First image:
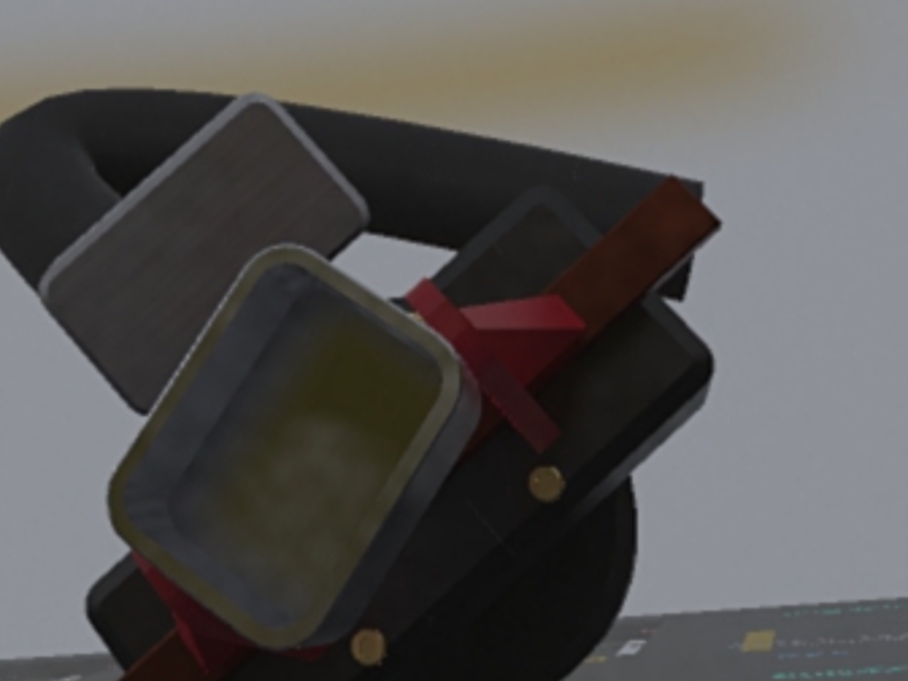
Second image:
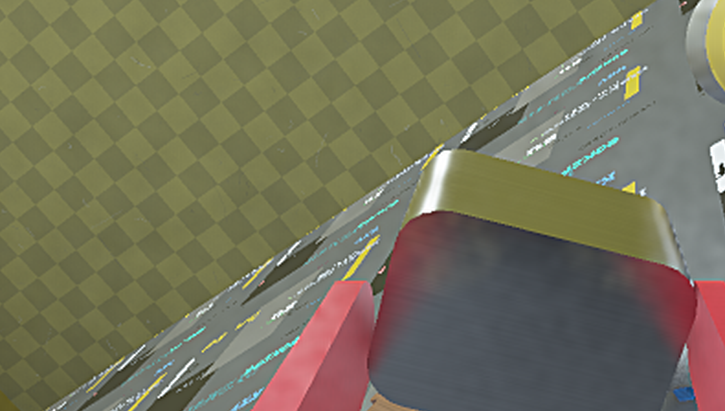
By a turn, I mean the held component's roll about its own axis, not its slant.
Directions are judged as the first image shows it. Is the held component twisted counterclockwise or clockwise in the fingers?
Counterclockwise

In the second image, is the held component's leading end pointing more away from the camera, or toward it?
Away

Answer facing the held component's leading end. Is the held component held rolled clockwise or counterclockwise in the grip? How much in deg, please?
Counterclockwise, 15.3°

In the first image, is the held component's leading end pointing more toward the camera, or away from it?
Toward
